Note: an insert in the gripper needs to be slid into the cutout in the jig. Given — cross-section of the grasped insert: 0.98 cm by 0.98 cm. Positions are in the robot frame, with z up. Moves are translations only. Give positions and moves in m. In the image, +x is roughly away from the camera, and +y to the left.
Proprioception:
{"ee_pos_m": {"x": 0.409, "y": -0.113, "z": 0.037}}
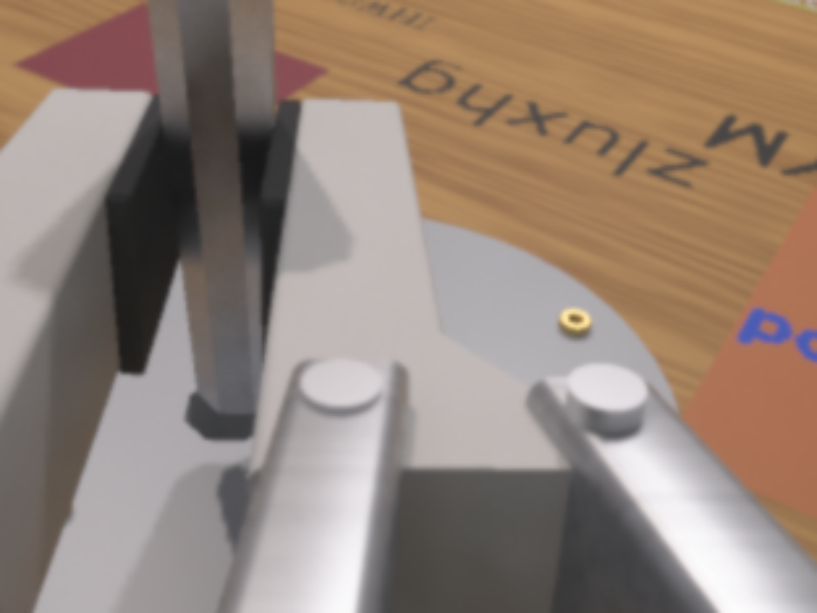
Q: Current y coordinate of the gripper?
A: -0.113

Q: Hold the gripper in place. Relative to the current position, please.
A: {"x": 0.000, "y": 0.000, "z": 0.000}
